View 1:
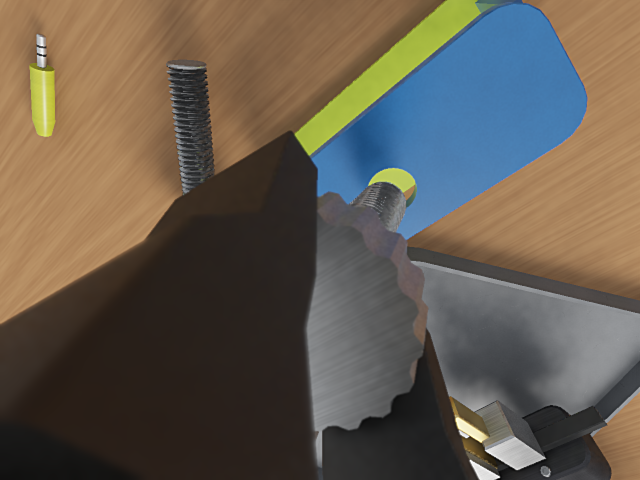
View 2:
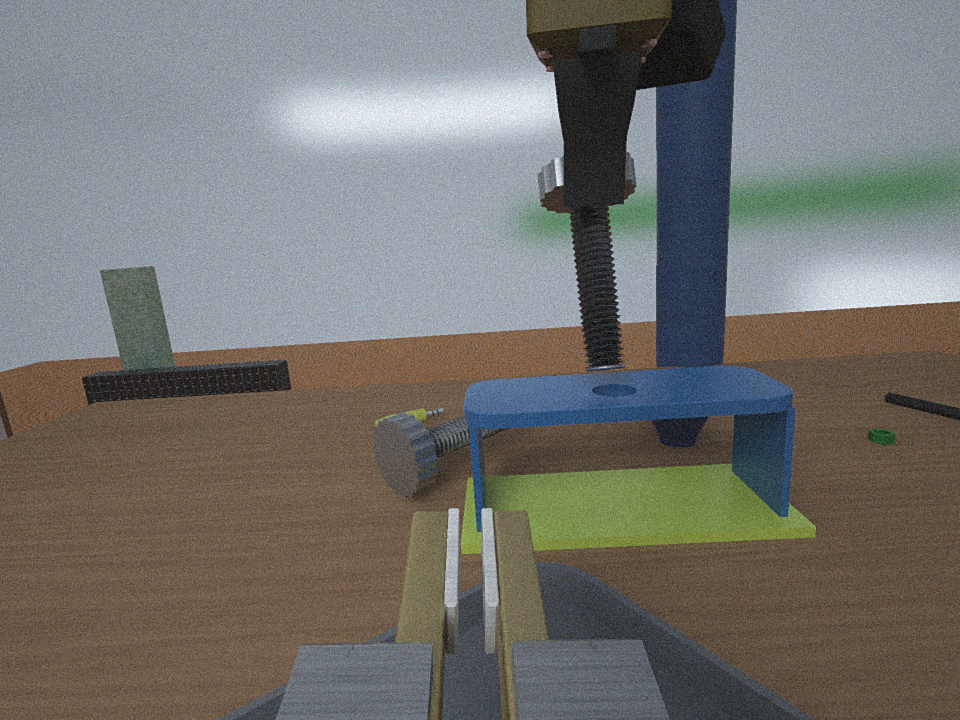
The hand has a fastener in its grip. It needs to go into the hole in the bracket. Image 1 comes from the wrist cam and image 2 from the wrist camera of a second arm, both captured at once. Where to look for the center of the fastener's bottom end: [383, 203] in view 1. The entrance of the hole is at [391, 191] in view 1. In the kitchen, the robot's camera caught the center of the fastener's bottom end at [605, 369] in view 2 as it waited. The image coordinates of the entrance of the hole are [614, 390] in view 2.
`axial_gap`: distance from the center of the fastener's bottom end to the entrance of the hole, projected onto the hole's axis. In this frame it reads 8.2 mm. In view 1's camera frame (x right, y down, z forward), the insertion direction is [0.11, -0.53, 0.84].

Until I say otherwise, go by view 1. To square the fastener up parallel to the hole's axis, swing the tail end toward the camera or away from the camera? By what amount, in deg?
Away, 14 degrees
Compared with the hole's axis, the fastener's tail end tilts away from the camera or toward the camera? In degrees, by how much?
Toward, 14 degrees
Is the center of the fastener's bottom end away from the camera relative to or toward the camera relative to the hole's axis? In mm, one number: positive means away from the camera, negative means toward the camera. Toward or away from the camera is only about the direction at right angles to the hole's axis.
0
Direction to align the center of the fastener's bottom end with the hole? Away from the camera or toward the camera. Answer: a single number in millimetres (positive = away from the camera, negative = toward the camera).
0
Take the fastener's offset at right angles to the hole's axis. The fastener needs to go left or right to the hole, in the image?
Right
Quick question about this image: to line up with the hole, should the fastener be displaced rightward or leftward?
It should be displaced rightward.
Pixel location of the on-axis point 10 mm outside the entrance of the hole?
[393, 203]
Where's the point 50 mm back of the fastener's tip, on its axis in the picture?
[345, 255]
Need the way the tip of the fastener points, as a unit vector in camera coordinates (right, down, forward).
[0.31, -0.32, 0.90]
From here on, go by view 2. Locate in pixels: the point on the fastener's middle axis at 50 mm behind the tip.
[592, 245]
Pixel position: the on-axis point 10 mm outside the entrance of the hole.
[613, 365]
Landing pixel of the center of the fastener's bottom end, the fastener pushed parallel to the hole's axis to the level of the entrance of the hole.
[605, 389]
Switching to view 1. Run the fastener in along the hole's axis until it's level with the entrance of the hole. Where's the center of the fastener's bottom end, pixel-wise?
[382, 193]
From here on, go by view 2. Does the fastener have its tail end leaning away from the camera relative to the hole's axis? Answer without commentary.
Yes
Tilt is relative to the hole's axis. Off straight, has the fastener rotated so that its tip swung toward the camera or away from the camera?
Toward the camera
